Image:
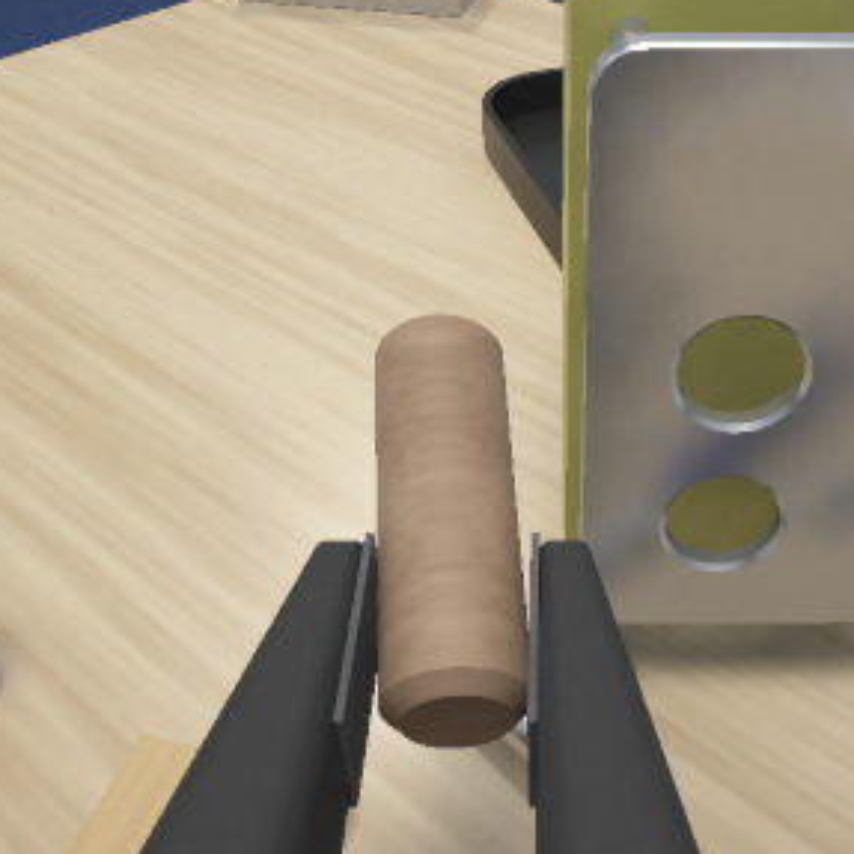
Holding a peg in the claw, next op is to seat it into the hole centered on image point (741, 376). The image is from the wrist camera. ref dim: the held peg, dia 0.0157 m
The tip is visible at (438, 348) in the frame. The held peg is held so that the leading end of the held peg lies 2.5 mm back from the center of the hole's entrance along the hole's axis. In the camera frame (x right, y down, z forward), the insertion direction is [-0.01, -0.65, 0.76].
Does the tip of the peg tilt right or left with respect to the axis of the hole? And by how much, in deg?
4° left

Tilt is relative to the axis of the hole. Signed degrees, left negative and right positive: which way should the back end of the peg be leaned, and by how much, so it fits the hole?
-4°

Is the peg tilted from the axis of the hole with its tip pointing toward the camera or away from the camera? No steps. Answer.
toward

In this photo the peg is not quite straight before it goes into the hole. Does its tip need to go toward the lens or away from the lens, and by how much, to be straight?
Away from the lens, 13°

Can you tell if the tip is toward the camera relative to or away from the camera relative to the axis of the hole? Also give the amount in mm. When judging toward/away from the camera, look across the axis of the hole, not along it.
8.7 mm toward

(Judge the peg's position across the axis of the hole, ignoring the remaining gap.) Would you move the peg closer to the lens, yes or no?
No
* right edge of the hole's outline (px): (806, 372)
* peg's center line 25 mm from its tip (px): (446, 511)
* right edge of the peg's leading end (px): (485, 343)
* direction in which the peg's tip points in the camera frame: [-0.09, -0.81, 0.59]
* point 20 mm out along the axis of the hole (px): (762, 474)
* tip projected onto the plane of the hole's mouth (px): (440, 337)
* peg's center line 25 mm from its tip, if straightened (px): (424, 476)
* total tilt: 14°
